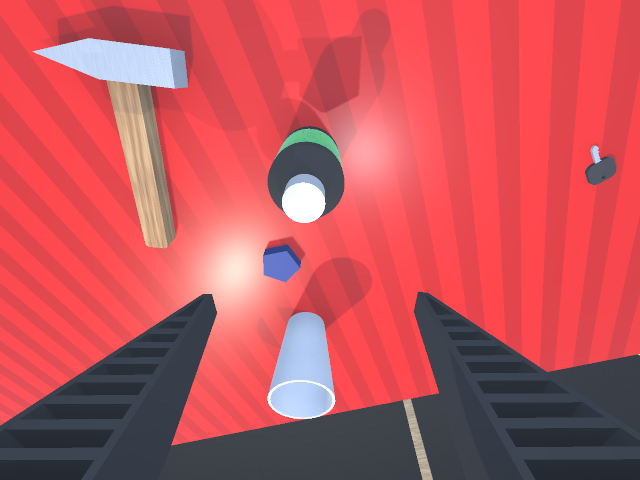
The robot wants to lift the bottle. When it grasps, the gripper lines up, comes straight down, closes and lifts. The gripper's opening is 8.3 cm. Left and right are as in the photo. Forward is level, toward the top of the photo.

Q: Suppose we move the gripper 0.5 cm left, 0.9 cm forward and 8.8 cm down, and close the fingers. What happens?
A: It's held firmly, and lifts cleanly.
